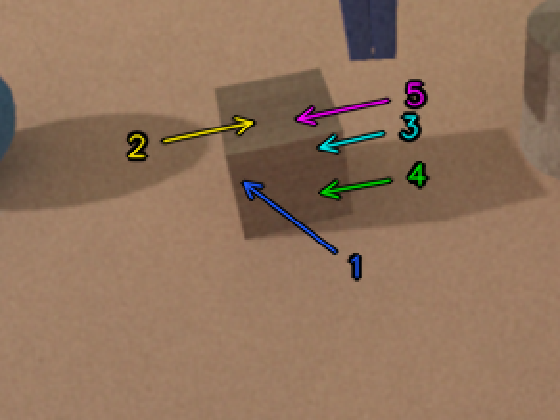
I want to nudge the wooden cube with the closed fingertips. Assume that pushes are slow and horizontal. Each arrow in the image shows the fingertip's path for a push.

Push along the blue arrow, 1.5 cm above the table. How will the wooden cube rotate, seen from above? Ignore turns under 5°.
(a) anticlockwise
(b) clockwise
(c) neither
b
